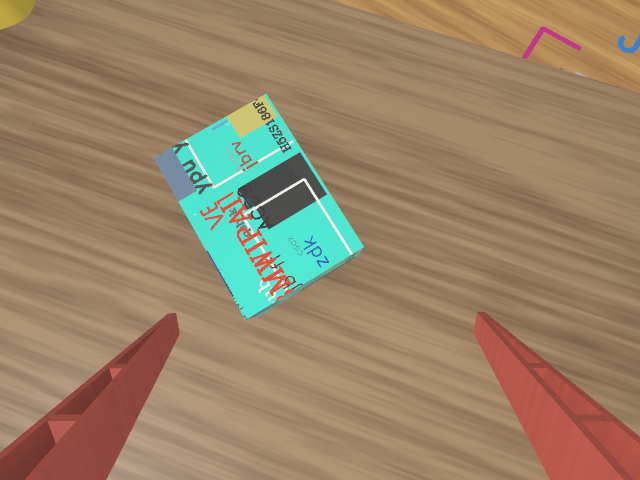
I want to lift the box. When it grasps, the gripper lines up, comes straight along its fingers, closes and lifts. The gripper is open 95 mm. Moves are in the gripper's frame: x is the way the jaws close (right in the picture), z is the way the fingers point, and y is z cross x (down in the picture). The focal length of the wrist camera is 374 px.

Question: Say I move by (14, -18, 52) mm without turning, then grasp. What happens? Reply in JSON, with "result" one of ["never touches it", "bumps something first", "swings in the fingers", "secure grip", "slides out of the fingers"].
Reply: {"result": "bumps something first"}
